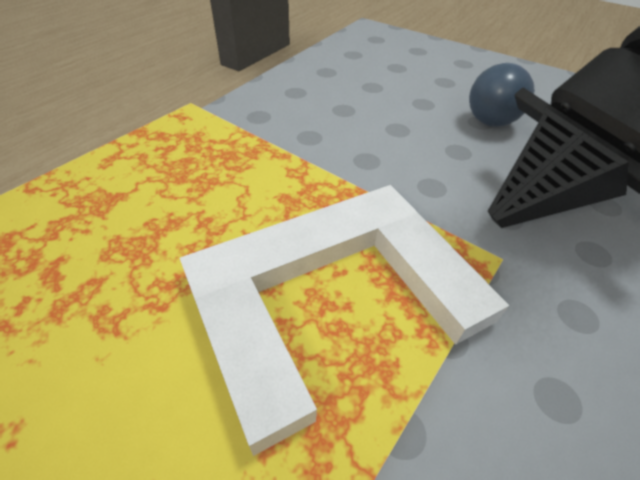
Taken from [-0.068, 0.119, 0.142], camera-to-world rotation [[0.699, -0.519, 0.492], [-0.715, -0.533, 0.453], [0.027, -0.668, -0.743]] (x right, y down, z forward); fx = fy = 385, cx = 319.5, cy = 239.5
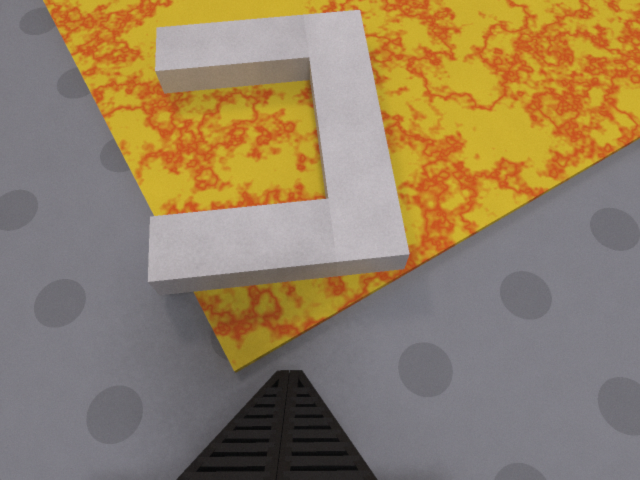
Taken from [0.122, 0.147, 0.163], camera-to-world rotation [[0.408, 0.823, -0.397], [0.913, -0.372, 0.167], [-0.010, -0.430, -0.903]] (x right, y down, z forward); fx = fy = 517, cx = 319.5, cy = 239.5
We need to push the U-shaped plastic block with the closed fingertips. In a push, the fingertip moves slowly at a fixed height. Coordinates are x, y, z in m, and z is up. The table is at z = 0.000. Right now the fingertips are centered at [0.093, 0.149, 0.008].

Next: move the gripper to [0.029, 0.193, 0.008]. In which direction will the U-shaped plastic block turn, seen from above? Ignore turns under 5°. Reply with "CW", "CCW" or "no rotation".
CCW

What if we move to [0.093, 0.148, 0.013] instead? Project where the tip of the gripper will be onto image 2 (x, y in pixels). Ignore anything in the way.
[285, 382]
